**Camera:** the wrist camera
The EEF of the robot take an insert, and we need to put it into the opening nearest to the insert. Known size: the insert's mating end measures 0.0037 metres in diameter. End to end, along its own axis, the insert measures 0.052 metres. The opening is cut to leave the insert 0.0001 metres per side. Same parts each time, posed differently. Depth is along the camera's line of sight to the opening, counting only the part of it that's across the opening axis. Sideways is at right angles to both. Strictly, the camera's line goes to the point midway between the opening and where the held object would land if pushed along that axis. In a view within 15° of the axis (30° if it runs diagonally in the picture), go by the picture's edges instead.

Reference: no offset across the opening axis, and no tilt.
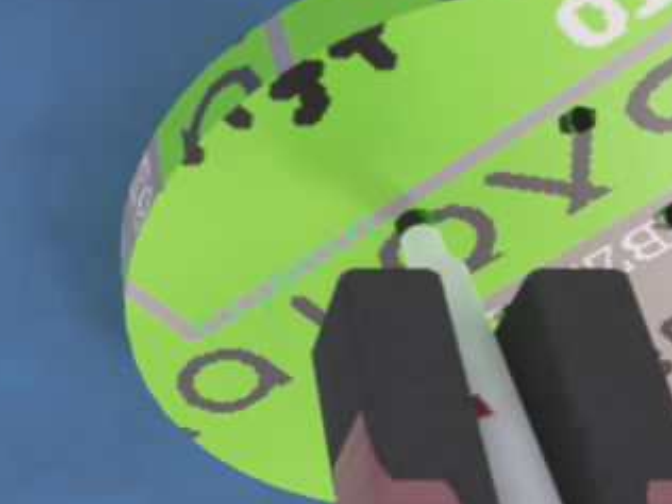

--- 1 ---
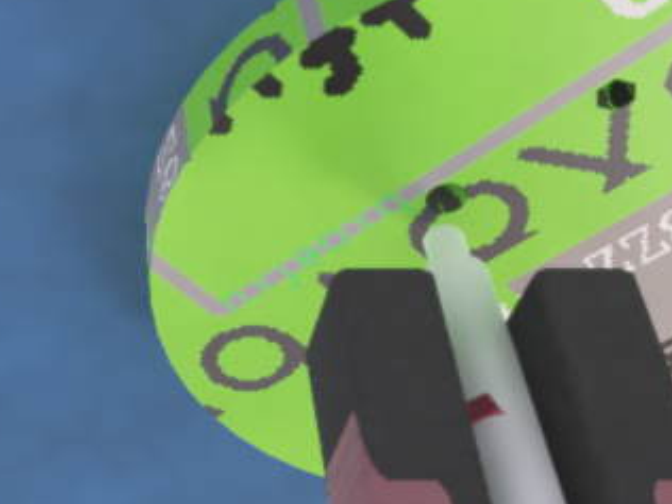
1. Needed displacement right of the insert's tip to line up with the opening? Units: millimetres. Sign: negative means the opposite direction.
+1.4
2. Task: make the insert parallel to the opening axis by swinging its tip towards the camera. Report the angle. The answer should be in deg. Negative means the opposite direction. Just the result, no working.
+1.0
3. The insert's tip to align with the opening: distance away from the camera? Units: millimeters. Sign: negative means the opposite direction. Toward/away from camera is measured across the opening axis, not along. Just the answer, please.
-3.0
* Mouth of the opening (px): (446, 198)
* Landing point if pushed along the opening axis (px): (438, 224)

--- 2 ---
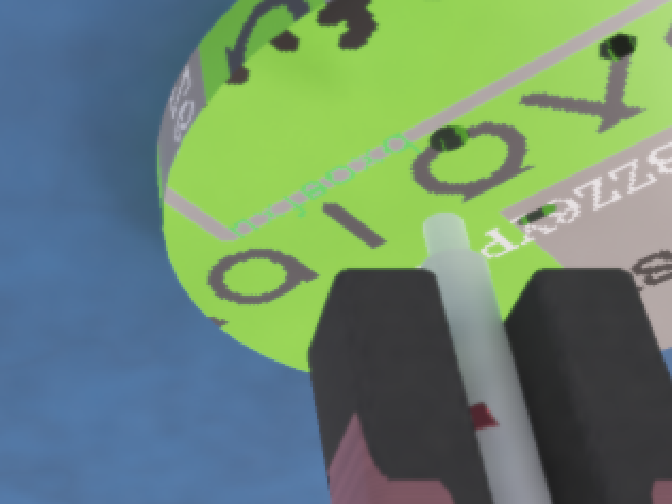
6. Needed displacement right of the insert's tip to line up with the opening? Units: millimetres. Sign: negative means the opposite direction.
+2.9
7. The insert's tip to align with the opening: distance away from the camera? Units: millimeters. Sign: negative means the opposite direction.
-0.6
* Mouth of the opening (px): (449, 138)
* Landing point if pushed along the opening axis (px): (420, 150)
